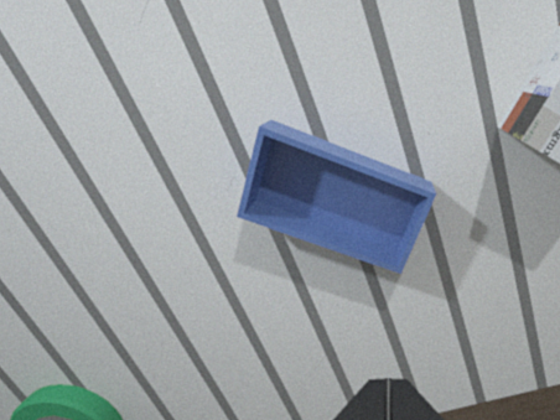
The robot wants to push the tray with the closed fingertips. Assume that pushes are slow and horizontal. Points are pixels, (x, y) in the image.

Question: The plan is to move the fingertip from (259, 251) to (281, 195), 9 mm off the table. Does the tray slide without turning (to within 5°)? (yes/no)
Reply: no
